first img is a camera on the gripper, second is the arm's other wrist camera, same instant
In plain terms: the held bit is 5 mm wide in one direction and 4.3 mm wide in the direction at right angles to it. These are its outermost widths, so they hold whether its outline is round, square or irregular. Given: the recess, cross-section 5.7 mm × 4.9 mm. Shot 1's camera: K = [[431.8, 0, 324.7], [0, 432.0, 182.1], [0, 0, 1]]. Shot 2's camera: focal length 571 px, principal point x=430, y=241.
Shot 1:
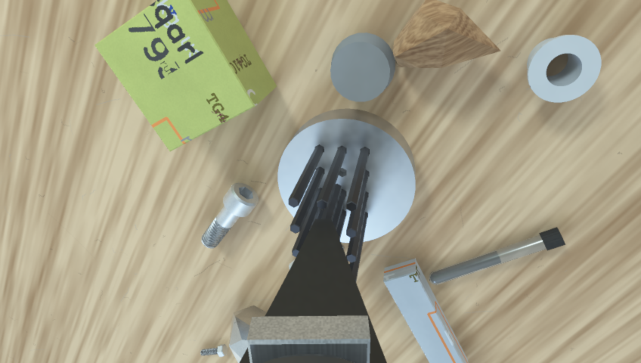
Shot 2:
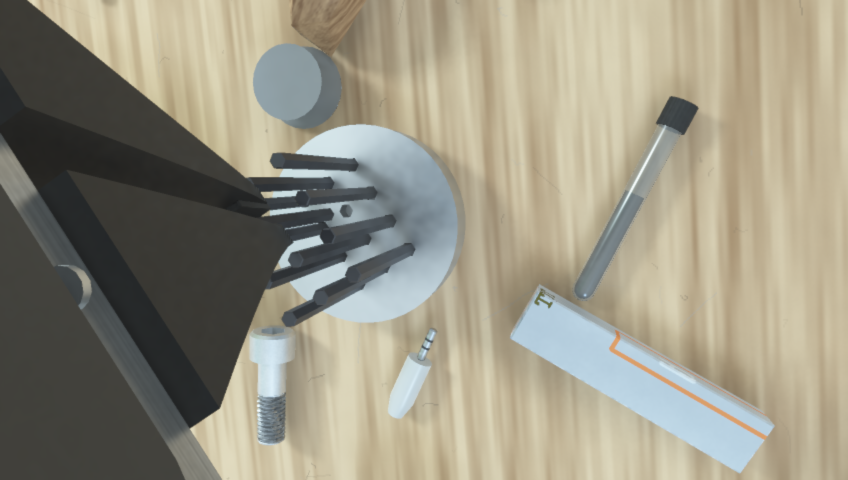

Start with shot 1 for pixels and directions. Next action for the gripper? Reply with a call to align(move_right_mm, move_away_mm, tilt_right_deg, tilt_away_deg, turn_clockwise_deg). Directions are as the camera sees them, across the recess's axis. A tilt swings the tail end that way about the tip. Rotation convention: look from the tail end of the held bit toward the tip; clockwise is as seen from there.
align(0.0, -0.3, 0, 0, 0)
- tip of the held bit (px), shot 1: x=337, y=187
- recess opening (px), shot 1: x=342, y=172
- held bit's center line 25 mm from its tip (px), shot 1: x=328, y=212
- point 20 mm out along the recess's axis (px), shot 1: x=336, y=189
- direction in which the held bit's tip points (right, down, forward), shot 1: [0.18, -0.45, 0.88]
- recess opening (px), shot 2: x=346, y=210
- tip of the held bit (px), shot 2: x=328, y=214
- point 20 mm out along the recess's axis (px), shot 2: x=324, y=214
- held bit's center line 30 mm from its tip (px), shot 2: x=288, y=220
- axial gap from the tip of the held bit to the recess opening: 17.2 mm
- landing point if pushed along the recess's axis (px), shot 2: x=346, y=211
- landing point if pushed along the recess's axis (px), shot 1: x=342, y=172
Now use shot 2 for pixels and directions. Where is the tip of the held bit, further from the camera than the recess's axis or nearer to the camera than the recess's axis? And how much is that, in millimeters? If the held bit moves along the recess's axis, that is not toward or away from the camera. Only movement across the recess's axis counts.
0.0 mm
